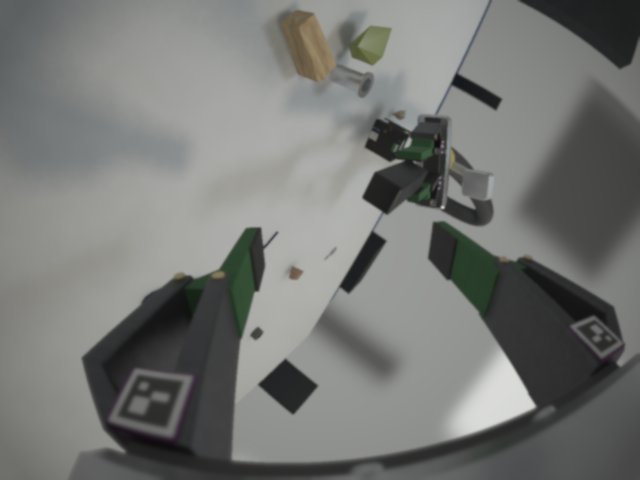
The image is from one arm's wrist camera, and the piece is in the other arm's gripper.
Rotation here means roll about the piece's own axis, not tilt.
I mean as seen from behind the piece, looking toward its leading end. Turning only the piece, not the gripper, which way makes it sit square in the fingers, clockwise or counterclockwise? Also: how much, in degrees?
Clockwise, 25°
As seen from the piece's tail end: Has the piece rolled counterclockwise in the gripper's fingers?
Yes
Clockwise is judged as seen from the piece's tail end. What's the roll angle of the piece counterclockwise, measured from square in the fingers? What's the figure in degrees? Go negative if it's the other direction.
25
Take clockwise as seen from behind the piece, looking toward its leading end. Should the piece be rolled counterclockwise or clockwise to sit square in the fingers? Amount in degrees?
Clockwise, 25°
